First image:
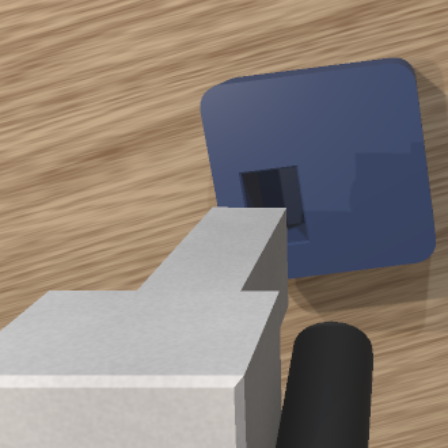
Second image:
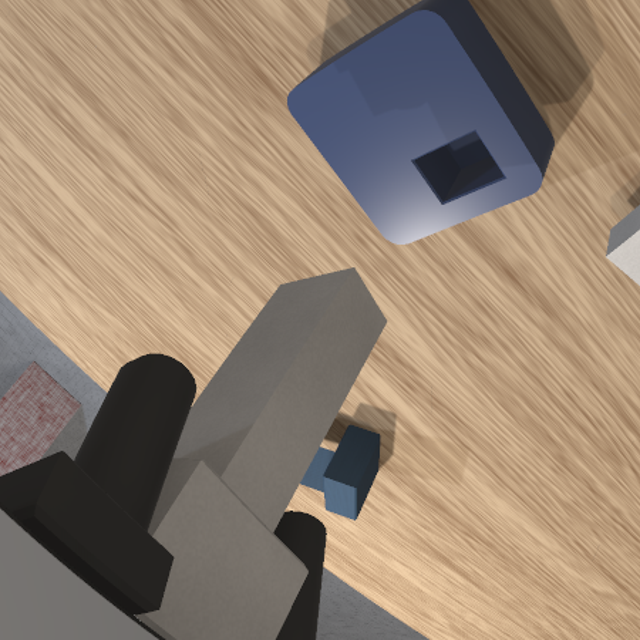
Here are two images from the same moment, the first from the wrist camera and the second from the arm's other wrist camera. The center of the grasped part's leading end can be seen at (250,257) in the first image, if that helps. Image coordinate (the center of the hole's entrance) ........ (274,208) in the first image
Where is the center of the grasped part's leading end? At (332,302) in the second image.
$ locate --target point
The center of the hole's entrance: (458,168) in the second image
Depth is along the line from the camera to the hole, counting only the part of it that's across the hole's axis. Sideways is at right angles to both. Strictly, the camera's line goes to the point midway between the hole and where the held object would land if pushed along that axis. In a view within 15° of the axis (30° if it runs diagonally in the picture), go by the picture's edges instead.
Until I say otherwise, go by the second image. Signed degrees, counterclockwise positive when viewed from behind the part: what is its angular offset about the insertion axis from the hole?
-8
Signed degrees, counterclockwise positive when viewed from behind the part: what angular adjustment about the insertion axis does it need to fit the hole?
+8
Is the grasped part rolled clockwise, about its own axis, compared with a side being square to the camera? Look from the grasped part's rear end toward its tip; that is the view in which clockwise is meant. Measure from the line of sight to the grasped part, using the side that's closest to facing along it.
yes
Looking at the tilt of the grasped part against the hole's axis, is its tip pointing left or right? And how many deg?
1° right
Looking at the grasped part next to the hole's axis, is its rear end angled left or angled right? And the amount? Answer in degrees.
1° left
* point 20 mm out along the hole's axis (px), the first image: (263,224)
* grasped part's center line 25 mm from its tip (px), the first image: (228,296)
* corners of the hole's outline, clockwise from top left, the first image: (240,174), (296,167), (307,241), (253,247)
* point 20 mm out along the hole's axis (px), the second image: (441,199)
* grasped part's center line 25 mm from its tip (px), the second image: (289,370)
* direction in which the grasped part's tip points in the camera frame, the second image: [0.32, -0.63, 0.71]
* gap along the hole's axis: 77.4 mm
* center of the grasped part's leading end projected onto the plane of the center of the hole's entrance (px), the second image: (425,156)
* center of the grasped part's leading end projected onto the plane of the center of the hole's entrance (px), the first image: (297,182)
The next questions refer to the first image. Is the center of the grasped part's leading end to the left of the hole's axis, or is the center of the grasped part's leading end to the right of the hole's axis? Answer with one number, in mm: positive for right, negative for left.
7.8
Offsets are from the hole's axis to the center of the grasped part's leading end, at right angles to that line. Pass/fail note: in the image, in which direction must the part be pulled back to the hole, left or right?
Left
